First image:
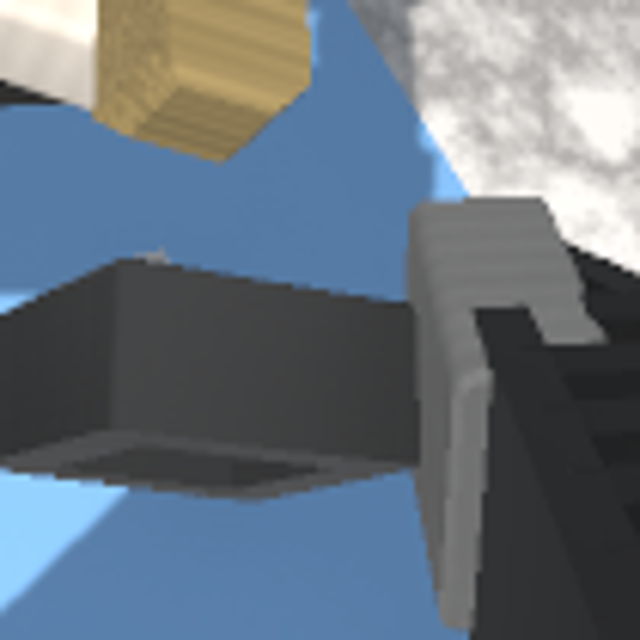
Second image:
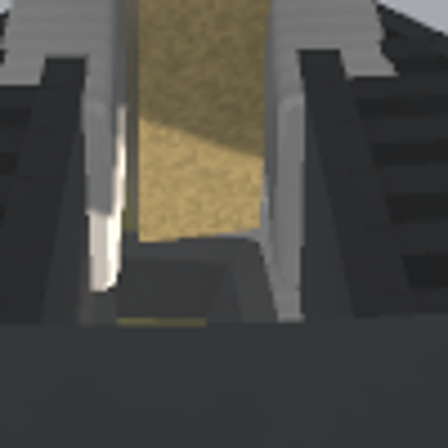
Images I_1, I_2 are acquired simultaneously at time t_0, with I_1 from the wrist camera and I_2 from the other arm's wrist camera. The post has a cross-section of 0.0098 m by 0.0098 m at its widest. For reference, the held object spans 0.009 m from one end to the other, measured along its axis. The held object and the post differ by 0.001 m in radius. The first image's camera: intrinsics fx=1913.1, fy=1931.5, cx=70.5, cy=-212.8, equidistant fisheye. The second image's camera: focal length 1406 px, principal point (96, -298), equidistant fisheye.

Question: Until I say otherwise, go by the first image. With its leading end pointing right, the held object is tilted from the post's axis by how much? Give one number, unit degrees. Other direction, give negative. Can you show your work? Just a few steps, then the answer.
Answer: Leading end at (198, 314)
10 mm back along its center line: (189, 487)
If it were straight, that would be at (196, 476)
The difference has a component of 7.3 px left
At about 18.16 px/mm, that's 7.3 / 18.16 = 0.4 mm
Its back end leans asin(0.4 / 10) = 2° that way, so its leading end points right
So: 2
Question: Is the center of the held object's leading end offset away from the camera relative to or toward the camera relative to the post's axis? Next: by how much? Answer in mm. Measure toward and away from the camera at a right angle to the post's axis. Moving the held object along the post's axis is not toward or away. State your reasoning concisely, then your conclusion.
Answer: The first image: leading end at (198, 314), post at (200, 126)
The second image: leading end at (179, 307), post at (189, 210)
Let g be the gap along the axis, d the offset away from the first image's camera, and s the offset to the right in the first image
s ≈ -0.1 mm
In the first image it looks 10.7 mm out along the axis: 0.84 g + 0.53 d = 10.7
In the second image it looks -0.7 mm across the axis (right is positive): -0.95 d + 0.31 s = -0.7
Solving: g = 12.3 mm, d = 0.7 mm
So: Away, 0.7 mm
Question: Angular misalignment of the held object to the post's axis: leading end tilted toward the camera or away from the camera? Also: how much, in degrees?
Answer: Toward, 14 deg
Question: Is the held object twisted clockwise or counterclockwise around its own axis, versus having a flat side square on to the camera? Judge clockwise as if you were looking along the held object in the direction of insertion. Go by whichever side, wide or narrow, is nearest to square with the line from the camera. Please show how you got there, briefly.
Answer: Across its leading end, its midline runs from (46, 288) to (339, 335)
Square to the camera, that would run from (32, 305) to (364, 320)
So it's rolled about 27° clockwise
So: Clockwise
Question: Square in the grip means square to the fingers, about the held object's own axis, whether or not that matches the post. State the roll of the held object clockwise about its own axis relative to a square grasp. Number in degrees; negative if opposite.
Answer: 28
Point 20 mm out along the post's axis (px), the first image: (198, 433)
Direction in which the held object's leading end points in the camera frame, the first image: [0.07, -0.88, 0.48]
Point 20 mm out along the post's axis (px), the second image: (185, 363)
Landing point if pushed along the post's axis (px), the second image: (180, 209)
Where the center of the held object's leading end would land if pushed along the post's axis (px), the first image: (199, 132)
